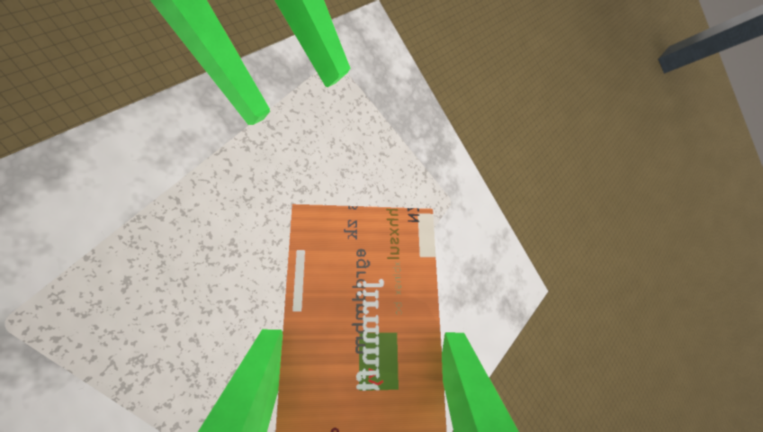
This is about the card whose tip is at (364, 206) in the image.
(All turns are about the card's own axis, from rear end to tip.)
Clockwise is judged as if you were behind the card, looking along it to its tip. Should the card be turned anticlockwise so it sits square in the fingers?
yes
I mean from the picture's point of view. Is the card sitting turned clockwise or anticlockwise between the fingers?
clockwise
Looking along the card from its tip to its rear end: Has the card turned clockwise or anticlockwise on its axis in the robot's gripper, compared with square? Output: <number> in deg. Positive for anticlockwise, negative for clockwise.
+5
